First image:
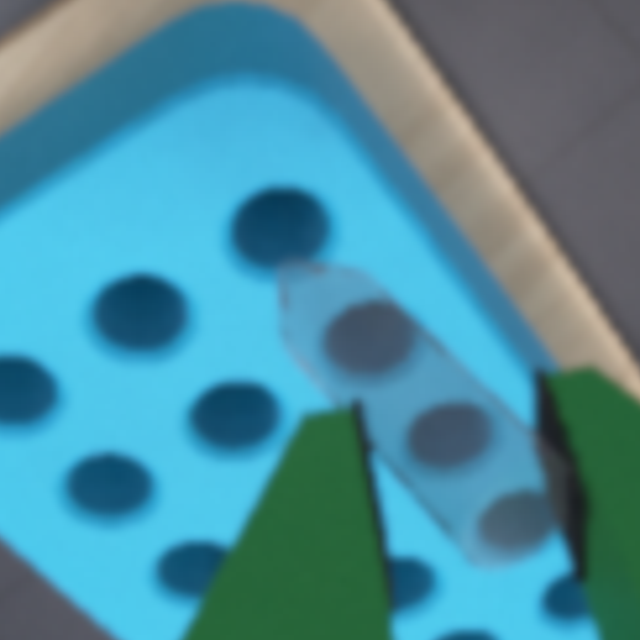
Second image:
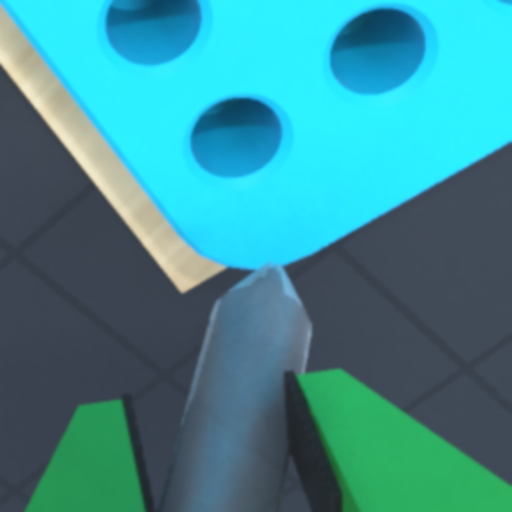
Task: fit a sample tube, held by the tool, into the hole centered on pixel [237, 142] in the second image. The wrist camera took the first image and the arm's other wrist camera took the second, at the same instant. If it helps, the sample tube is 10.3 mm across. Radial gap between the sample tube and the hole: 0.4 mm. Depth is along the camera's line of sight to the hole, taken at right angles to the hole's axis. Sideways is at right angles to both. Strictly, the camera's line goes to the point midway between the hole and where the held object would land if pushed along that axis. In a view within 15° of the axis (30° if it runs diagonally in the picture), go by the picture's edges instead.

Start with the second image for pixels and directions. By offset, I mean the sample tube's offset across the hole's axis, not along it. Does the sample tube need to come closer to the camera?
Yes.
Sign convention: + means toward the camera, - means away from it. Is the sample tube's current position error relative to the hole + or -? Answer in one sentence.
The error is -.
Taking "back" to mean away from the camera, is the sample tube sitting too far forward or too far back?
too far back
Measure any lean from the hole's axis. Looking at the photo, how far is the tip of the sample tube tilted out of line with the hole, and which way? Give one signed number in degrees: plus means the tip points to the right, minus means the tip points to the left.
20.5°
